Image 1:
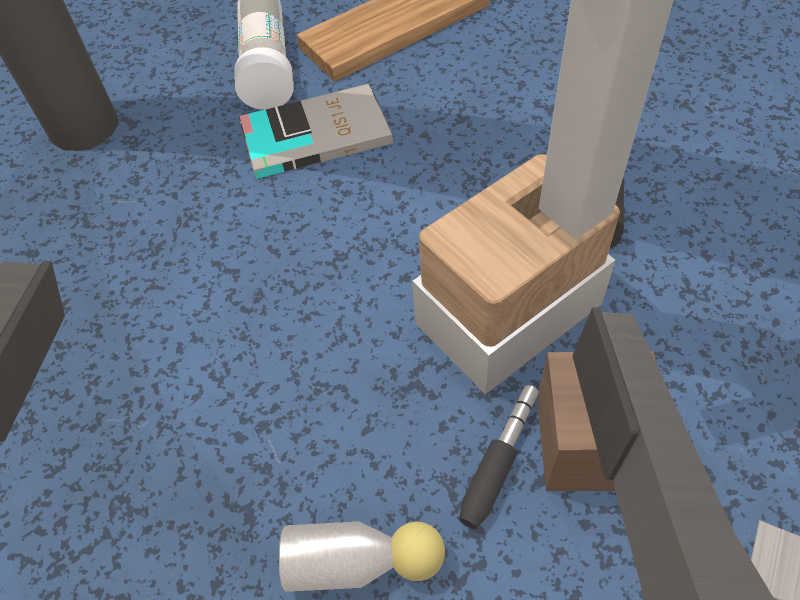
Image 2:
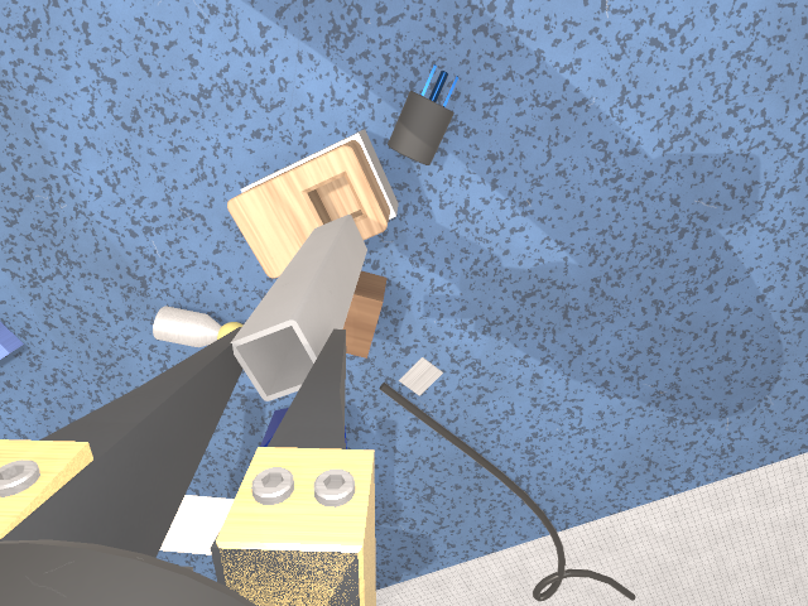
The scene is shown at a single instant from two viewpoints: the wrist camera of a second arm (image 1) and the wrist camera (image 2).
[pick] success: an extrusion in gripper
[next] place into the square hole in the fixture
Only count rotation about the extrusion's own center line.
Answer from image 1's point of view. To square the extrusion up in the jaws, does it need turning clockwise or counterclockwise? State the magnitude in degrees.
clockwise, 24 degrees
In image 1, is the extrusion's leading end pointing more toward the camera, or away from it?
away
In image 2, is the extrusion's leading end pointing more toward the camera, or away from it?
away
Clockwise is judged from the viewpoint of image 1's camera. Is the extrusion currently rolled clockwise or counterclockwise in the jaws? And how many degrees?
counterclockwise, 24 degrees
